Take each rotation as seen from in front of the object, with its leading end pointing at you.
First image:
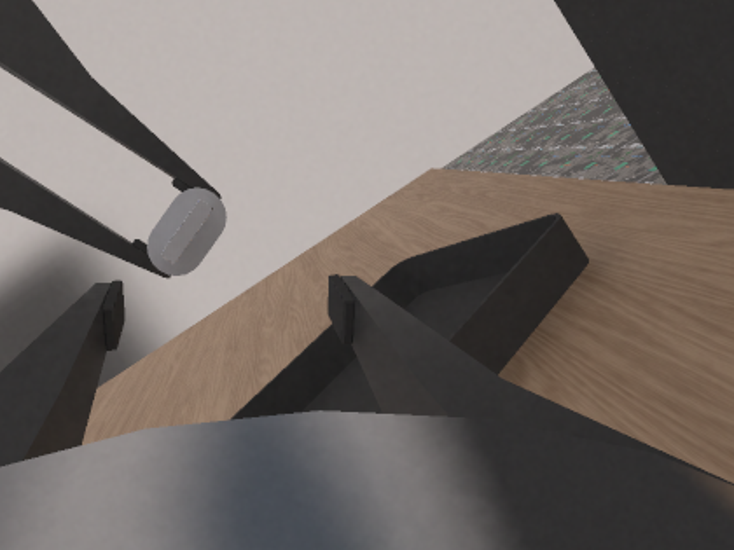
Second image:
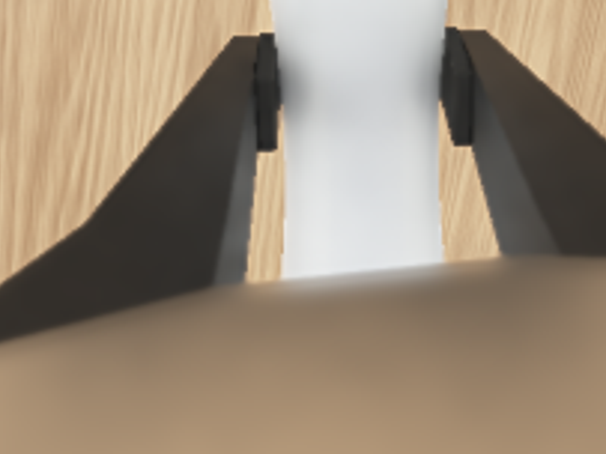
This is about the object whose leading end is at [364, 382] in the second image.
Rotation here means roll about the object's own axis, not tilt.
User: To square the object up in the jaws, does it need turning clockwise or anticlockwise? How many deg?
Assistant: Anticlockwise, 2.6°
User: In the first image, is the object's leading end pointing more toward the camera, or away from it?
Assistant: Toward
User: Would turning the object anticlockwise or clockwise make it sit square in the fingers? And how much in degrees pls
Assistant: Anticlockwise, 2.6°
